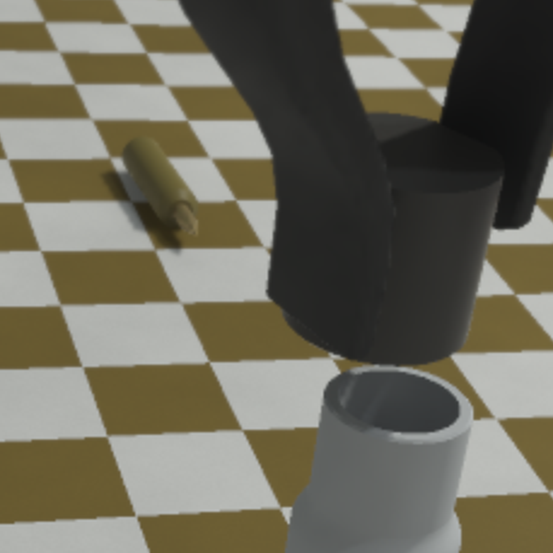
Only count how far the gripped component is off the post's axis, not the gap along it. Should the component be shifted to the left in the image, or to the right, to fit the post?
It should be shifted to the right.
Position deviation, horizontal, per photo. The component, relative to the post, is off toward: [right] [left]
Left
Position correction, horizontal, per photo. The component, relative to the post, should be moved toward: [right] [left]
Right
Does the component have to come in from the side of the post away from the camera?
Yes
